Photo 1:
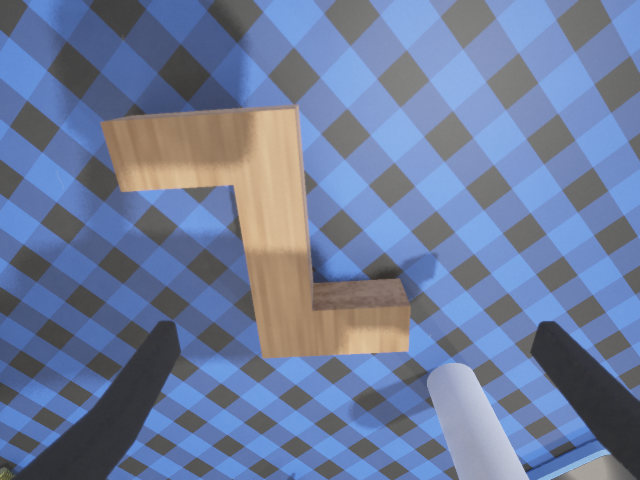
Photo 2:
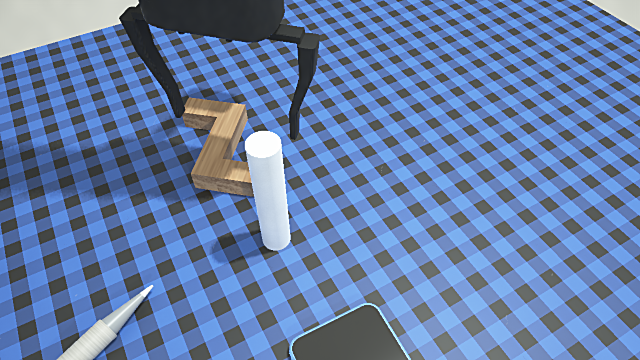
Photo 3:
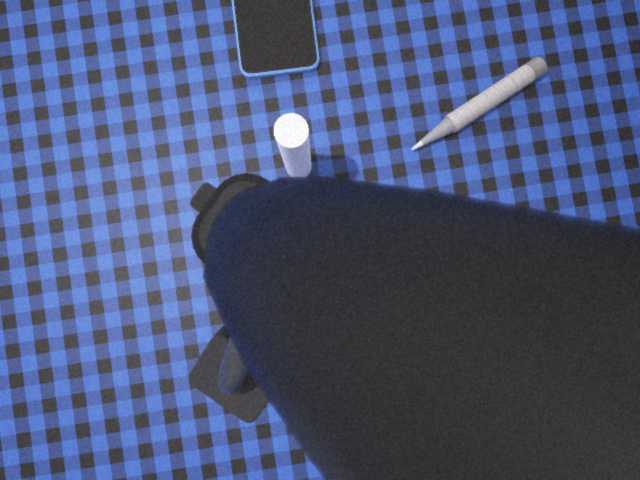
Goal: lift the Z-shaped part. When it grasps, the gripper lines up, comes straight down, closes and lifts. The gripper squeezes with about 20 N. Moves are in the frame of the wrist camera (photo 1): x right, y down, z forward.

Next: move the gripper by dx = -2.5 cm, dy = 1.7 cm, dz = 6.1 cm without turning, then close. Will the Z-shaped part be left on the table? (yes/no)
yes

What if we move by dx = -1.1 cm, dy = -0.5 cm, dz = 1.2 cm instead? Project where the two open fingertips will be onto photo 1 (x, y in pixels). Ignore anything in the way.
(159, 310) and (477, 310)

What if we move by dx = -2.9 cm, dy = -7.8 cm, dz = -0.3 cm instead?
(65, 50) and (433, 50)

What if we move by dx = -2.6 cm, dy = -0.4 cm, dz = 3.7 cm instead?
(148, 301) and (408, 302)
